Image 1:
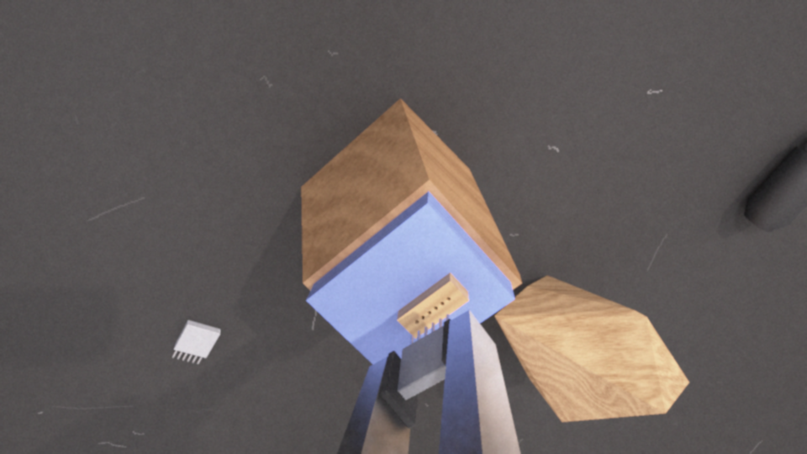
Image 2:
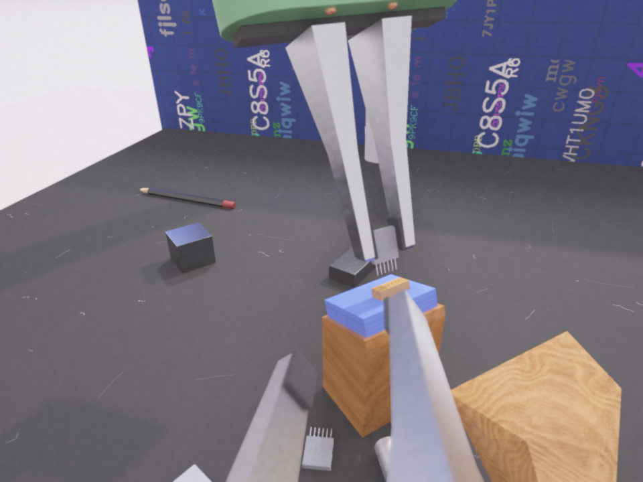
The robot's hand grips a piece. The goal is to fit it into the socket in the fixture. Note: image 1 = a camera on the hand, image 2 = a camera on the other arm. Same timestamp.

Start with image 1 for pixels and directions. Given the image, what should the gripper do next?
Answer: Roll the piece 6 degrees anticlockwise, as seen from its rear end. Shift the piece 0.7 mm to the right and 0.5 mm toward the viewer. Then guide it straight in.
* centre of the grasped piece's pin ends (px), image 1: (429,325)
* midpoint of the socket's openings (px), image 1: (432,310)
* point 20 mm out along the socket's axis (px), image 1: (431,348)
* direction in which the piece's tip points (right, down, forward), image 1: [0.07, -0.39, 0.92]
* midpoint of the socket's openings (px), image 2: (390,284)
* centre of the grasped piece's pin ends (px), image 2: (387,272)
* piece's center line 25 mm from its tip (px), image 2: (380,231)
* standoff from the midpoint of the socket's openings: 7.8 mm
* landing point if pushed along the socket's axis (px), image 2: (388,284)
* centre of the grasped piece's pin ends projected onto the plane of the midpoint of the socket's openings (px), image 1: (430,312)
